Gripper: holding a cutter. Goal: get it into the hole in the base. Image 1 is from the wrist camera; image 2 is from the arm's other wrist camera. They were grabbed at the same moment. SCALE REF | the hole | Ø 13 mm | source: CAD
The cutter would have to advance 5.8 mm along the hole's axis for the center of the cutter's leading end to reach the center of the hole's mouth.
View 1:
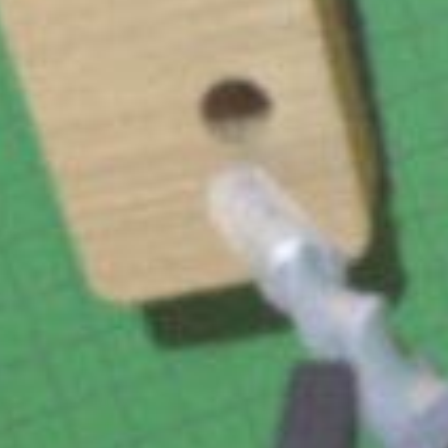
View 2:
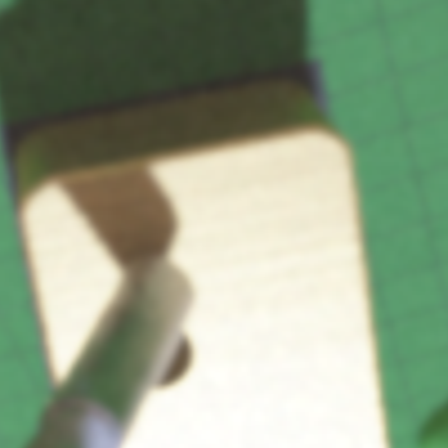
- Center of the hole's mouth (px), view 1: (236, 112)
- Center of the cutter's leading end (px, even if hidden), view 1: (240, 199)
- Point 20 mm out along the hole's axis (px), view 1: (221, 158)
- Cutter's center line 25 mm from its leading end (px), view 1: (275, 240)
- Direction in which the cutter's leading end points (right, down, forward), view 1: [-0.34, -0.23, 0.91]
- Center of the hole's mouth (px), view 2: (156, 356)
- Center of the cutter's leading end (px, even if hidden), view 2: (159, 288)
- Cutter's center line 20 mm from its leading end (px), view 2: (126, 351)
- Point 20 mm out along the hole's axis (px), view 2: (169, 406)
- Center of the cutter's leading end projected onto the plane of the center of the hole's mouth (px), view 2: (155, 276)
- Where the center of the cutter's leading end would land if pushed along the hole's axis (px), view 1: (244, 185)
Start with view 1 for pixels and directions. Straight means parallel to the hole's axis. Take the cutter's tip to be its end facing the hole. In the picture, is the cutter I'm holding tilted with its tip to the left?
Yes
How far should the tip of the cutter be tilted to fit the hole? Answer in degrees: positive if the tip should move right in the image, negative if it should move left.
+15.9°
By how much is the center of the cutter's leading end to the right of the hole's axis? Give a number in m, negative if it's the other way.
0.0050
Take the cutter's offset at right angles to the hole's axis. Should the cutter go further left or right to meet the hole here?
left
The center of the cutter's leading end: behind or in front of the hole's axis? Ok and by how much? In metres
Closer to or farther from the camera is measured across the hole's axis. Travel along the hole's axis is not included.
0.0131 m behind
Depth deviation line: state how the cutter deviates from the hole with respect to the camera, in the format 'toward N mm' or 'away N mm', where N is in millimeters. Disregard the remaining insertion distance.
away 13.1 mm
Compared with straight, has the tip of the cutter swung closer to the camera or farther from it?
farther
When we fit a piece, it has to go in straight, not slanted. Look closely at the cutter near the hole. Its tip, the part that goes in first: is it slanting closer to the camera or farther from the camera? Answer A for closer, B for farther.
B
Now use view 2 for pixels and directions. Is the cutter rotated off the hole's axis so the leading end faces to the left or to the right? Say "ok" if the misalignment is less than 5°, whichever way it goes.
Right
